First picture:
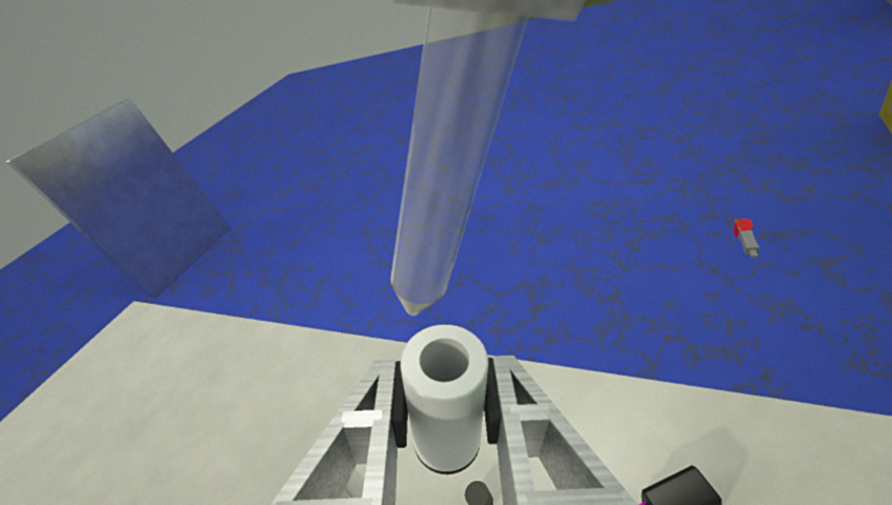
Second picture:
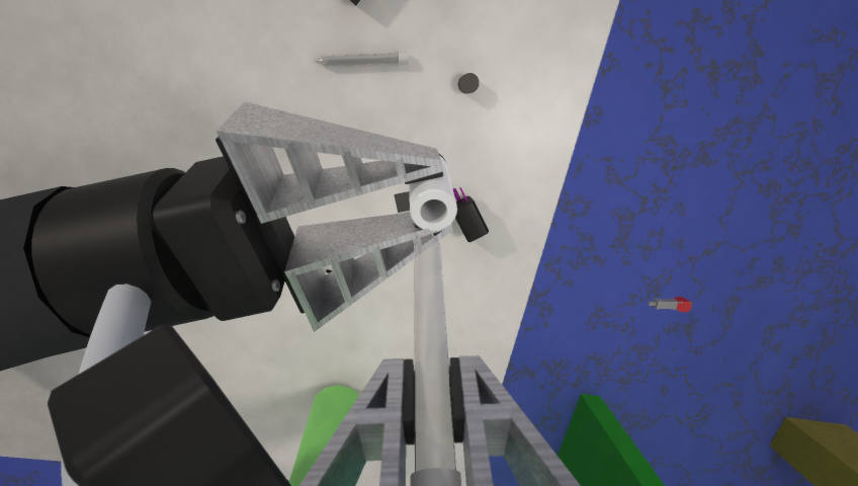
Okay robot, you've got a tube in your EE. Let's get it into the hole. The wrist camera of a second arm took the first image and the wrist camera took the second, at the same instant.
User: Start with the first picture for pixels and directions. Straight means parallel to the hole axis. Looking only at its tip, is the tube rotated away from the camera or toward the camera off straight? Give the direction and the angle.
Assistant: Away from the camera, 4°
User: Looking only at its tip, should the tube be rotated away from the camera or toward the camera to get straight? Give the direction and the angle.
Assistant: Toward the camera, 4°
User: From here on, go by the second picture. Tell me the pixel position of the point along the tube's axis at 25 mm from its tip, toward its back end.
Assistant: (428, 287)
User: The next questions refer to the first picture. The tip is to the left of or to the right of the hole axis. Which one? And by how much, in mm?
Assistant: 5 mm left
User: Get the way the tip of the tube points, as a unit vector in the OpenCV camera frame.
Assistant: [-0.18, 0.67, 0.72]
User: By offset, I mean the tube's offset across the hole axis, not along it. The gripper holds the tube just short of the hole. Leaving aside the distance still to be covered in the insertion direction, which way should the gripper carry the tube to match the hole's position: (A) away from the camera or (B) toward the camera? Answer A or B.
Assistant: A
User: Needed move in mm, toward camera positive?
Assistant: -3 mm
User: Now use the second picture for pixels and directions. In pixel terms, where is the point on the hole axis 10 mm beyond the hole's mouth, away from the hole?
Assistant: (435, 224)
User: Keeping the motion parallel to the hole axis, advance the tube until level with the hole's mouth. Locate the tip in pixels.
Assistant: (423, 201)
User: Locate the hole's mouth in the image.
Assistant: (433, 211)
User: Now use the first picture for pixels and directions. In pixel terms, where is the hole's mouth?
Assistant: (444, 359)
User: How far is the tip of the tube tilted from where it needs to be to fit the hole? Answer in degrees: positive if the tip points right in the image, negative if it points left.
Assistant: -11°
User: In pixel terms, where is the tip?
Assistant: (412, 310)
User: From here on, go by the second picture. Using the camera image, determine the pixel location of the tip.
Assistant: (426, 230)
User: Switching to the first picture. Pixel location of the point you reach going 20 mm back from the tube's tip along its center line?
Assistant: (430, 230)
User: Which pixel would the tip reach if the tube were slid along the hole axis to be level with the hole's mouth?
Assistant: (419, 373)
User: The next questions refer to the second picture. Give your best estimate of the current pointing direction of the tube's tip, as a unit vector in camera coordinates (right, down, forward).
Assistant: [-0.03, -0.72, 0.69]
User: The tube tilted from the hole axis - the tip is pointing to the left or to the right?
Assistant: right
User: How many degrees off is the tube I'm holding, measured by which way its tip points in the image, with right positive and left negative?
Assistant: 3°
